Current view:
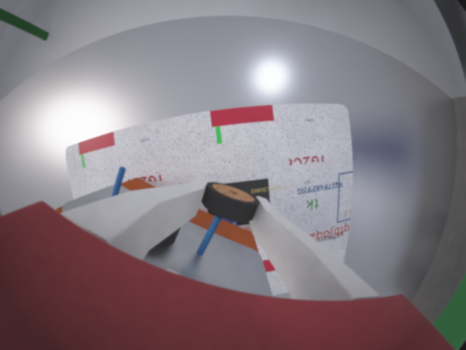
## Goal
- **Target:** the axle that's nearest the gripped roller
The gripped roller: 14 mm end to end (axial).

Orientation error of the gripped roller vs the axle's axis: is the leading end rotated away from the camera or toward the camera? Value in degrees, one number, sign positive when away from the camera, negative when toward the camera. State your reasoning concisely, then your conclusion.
If it were straight, the gripped roller would be seen about 73° from end-on
It's seen about 72° from end-on
Its tail end leans 73 - 72 = 1° toward the camera, so its leading end points away from the camera
=> 1

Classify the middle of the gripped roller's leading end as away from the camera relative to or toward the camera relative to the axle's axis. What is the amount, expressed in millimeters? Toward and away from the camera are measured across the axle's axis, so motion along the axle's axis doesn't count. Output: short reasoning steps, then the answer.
Leading end at [227, 209], axle at [219, 216]
Gap along the axis ≈ 8.5 mm
Pushed straight on, it lands at [222, 218]
Its miss has a component of 0.4 px toward the camera
Scale that way ≈ 0.46 px/mm
Offset = 0.4 / 0.46 = 0.9 mm
=> Toward, 0.9 mm

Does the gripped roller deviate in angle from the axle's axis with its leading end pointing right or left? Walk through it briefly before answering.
Leading end at [227, 209]
10 mm back along its center line: [231, 197]
If it were straight, that would be at [233, 197]
The difference has a component of 1.6 px left
At about 1.35 px/mm, that's 1.6 / 1.35 = 1.2 mm
Its tail end leans asin(1.2 / 10) = 7° that way, so its leading end points right
=> Right

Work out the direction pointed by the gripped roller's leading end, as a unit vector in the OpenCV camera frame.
[-0.32, 0.93, 0.15]
